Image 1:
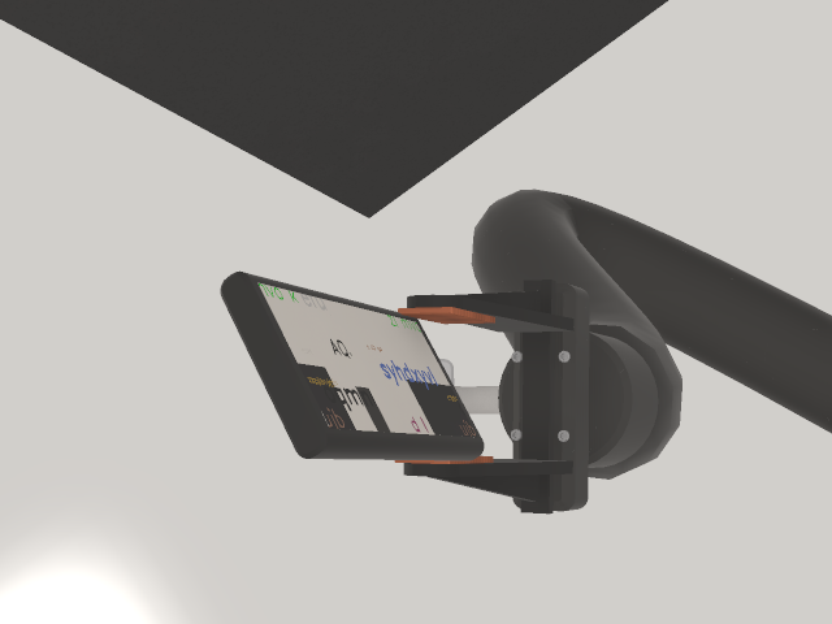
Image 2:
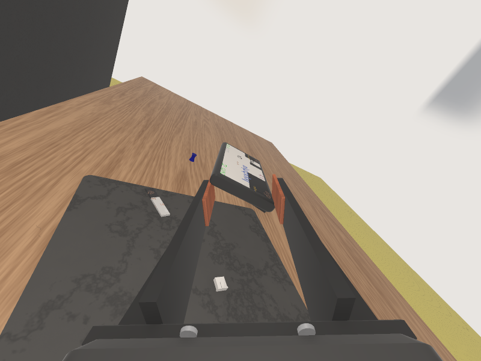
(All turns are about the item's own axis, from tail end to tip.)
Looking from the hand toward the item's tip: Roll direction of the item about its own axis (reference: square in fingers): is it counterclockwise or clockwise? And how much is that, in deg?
Clockwise, 31°

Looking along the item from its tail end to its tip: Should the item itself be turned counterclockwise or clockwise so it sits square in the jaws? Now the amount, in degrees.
Counterclockwise, 31°

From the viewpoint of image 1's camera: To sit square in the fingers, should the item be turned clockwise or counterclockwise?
Clockwise

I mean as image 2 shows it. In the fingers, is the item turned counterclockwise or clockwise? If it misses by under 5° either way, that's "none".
Clockwise
